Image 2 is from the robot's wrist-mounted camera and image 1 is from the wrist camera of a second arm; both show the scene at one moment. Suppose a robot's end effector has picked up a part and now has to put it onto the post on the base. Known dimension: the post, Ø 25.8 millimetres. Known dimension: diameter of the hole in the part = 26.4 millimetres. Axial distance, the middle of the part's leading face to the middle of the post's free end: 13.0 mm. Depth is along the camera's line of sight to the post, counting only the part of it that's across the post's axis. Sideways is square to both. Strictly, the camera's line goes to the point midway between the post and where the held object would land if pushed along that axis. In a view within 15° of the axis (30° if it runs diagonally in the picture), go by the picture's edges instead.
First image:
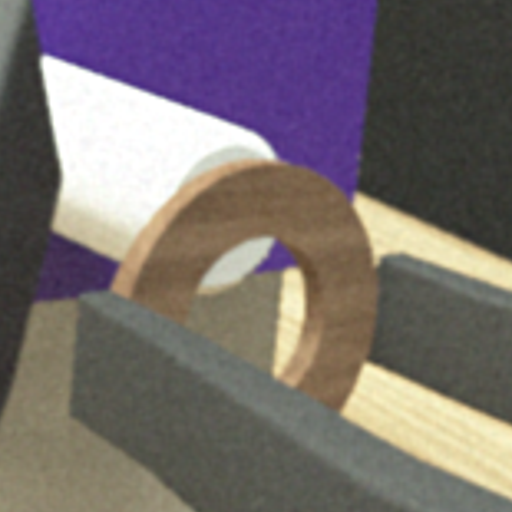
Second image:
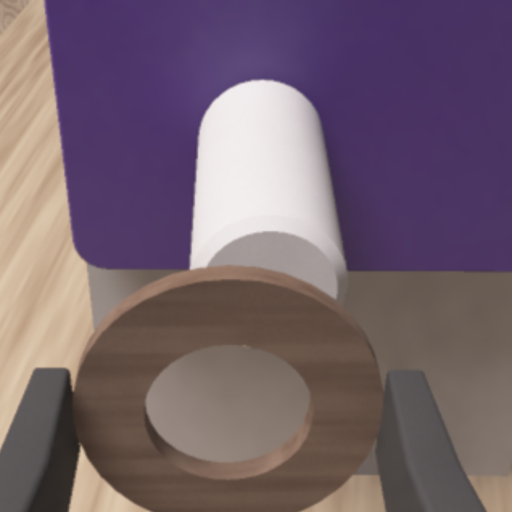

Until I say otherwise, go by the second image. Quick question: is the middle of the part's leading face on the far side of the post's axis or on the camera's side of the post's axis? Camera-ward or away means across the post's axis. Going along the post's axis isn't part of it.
Far side
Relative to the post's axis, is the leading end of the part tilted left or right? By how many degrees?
Left, 2°
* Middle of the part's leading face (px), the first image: [236, 320]
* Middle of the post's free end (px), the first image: [225, 215]
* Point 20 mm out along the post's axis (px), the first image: [309, 250]
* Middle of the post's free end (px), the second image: [268, 292]
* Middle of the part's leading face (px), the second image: [227, 399]
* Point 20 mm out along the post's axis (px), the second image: [272, 367]
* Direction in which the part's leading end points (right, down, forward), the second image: [-0.02, -0.62, 0.79]
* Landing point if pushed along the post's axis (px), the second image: [228, 350]
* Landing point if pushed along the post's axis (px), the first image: [182, 295]
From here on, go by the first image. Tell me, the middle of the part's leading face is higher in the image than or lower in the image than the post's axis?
Lower
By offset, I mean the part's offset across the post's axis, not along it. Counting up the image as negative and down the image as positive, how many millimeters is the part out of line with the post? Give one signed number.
+13.5 mm
